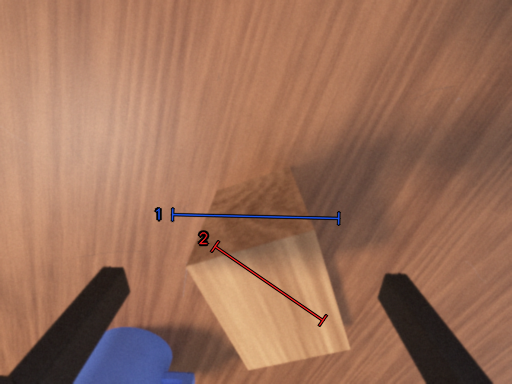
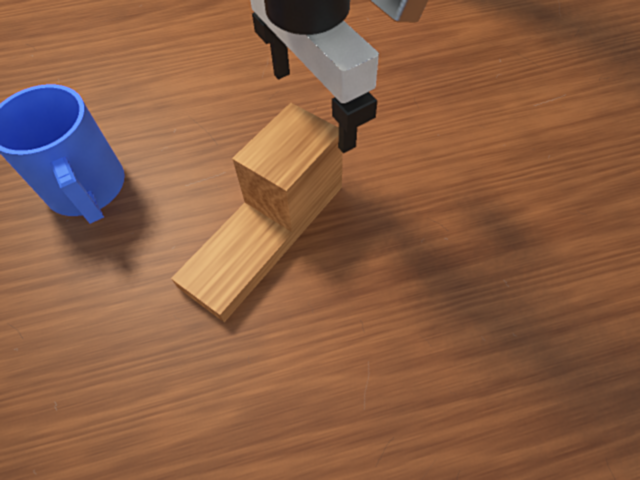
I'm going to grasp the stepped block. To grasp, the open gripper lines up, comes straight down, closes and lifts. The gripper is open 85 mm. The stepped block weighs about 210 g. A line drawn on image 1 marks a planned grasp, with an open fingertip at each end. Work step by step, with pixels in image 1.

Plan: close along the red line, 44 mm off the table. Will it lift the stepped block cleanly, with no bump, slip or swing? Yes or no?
Open fingertips: (215, 246) and (322, 320)
Way in: a finger hits the stepped block at (193, 280).
Answer: No
